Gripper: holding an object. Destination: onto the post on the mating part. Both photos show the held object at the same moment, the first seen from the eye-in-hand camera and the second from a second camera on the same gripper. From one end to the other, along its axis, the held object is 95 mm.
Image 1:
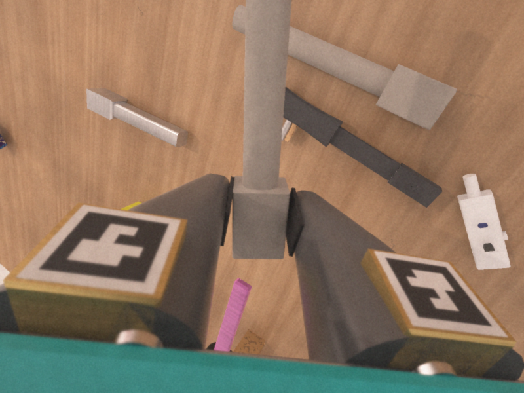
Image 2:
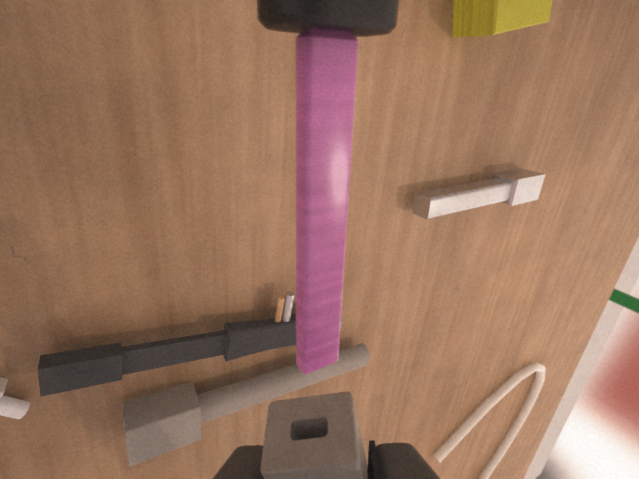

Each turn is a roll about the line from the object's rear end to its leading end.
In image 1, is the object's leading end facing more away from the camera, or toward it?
away
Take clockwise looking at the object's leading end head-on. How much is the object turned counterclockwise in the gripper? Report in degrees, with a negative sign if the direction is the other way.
0.3
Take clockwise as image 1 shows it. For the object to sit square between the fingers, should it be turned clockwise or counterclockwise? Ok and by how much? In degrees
counterclockwise, 0.3°
